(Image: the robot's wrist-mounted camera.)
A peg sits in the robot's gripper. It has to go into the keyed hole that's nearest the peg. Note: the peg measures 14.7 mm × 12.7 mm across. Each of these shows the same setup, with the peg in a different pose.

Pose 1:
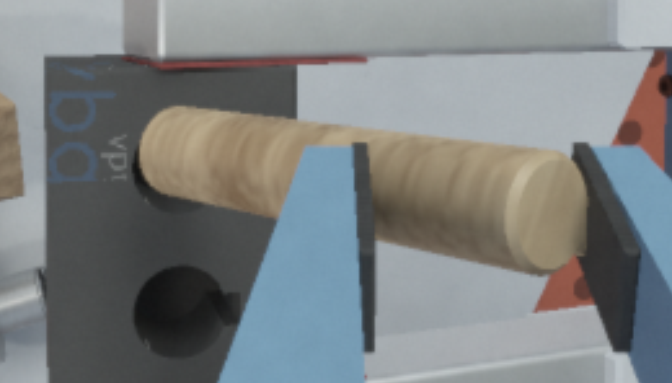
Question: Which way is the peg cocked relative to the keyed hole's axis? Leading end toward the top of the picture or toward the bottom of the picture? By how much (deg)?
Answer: 0°
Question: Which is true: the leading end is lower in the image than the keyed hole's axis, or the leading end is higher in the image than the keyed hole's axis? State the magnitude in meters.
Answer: higher, 0.0040 m
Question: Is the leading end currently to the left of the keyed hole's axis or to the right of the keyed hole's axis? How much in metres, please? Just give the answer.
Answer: left, 0.0020 m
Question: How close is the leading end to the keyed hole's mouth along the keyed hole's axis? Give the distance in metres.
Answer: Unclear from nearly end-on: roughly 0.0000 to 0.0200 m. A look from the side would help.

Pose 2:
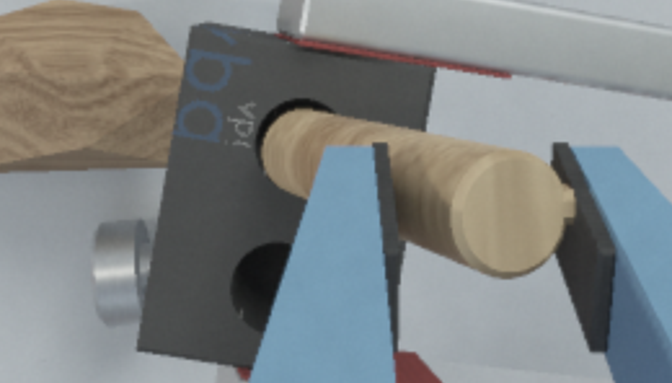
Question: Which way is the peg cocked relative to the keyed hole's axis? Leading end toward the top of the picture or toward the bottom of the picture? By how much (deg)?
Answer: down, 1°
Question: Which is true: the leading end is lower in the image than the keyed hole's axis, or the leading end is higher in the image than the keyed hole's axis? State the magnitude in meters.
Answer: lower, 0.0005 m
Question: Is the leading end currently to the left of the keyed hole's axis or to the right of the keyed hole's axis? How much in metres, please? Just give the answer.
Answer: left, 0.0001 m
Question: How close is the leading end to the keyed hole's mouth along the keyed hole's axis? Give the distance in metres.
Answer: Unclear from nearly end-on: roughly 0.0000 to 0.0110 m. A look from the side would help.

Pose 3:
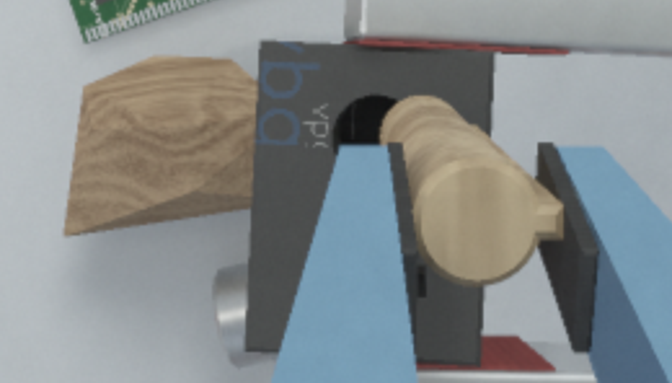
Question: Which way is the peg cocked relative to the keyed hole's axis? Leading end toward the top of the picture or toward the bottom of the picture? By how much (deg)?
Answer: up, 4°
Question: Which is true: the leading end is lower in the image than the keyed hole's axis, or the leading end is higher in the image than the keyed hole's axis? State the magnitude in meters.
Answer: higher, 0.0011 m
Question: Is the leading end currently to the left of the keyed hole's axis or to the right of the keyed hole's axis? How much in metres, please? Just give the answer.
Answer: right, 0.0072 m
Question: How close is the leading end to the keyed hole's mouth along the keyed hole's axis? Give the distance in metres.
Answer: Unclear from nearly end-on: roughly 0.0000 to 0.0190 m. A look from the side would help.
